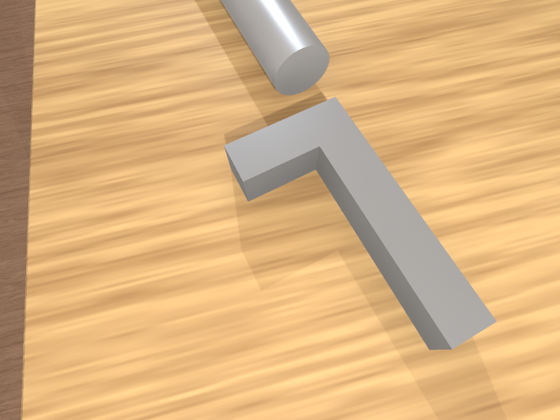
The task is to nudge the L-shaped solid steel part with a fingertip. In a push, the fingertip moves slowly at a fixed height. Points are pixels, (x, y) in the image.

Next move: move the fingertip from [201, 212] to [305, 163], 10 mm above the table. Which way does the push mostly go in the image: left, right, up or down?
right

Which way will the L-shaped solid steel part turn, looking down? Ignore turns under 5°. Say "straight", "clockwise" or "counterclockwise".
clockwise
